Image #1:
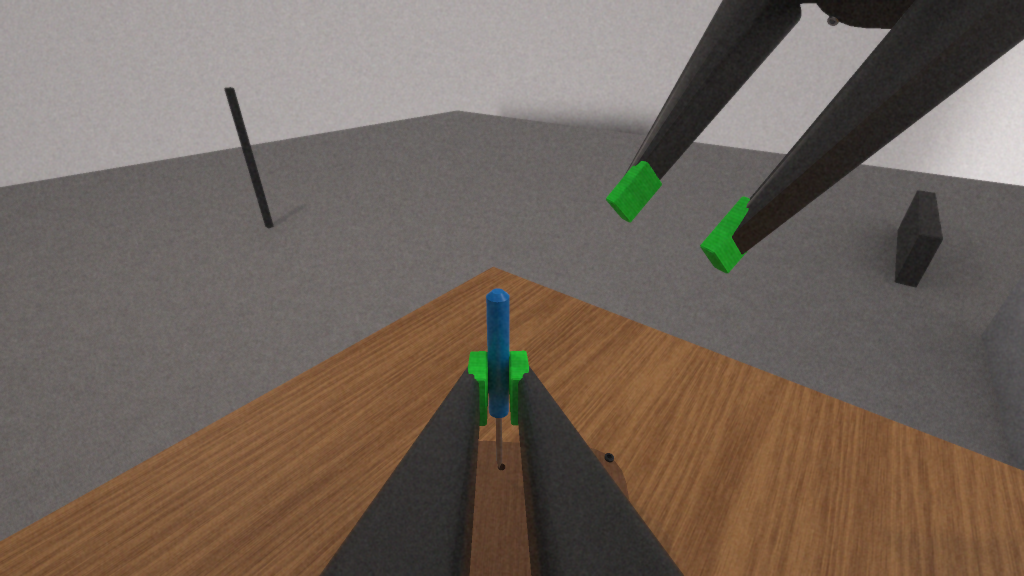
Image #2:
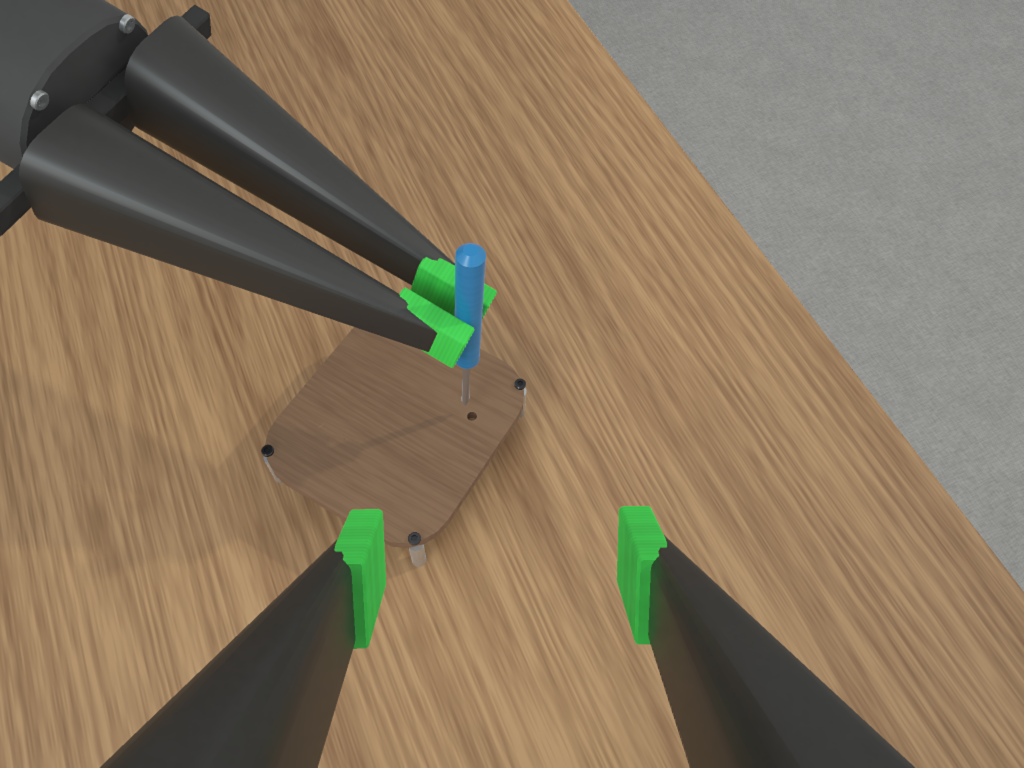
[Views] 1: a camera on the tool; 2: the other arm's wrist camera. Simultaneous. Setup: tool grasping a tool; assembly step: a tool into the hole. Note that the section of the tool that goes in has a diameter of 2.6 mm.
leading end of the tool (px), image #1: (499, 467)
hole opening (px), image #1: (501, 467)
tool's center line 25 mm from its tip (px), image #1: (498, 423)
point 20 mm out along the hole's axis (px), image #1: (501, 435)
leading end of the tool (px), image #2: (465, 405)
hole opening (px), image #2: (471, 416)
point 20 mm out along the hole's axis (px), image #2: (471, 387)
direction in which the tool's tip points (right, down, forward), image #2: [-0.07, 0.48, 0.87]
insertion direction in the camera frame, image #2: [-0.03, 0.50, 0.86]
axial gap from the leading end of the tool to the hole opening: 3.9 mm
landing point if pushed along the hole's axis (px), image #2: (465, 410)
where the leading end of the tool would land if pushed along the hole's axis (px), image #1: (499, 473)
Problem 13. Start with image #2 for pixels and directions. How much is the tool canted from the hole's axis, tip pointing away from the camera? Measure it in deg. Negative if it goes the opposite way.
+1
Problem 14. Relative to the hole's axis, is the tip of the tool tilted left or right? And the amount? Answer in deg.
2 deg left
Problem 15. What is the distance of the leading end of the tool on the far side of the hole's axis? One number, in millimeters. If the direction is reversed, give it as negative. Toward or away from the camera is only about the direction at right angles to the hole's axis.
+2.3
